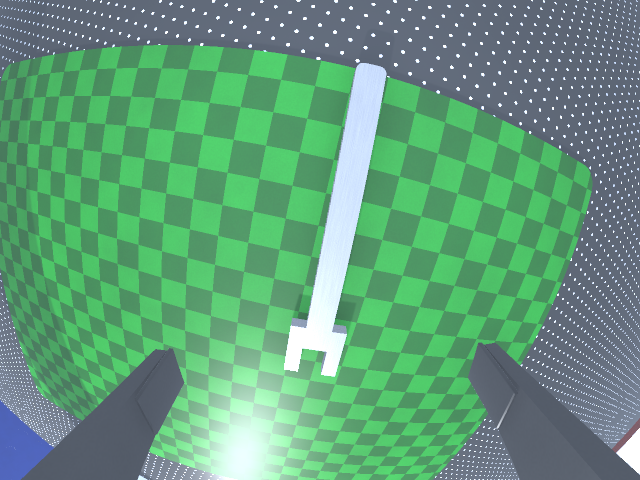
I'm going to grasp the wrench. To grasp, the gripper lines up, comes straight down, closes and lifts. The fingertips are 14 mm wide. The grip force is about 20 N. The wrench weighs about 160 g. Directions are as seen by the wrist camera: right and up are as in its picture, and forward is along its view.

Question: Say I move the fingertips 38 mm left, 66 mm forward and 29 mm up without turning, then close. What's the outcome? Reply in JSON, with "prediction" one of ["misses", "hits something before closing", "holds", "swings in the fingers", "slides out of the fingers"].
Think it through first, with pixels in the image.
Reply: Open fingertips: [167, 257] and [337, 255]
Their height above the table: 4 mm
Way in: a finger hits the wrench at [340, 271].
Answer: {"prediction": "hits something before closing"}

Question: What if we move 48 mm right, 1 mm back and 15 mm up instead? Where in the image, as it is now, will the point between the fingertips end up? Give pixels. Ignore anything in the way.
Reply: [485, 318]

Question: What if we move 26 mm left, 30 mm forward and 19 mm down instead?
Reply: [258, 381]

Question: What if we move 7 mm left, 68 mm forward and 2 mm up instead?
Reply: [309, 311]

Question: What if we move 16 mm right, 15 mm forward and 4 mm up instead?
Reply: [372, 342]
